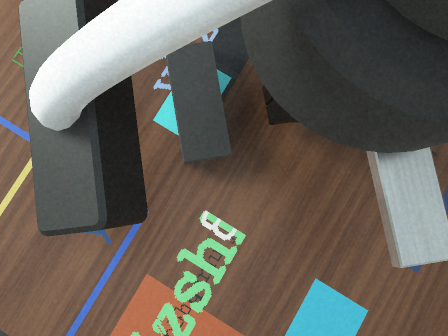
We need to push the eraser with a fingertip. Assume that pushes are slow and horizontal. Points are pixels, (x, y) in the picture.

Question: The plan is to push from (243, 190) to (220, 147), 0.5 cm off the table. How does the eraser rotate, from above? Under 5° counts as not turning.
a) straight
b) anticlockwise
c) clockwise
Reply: a
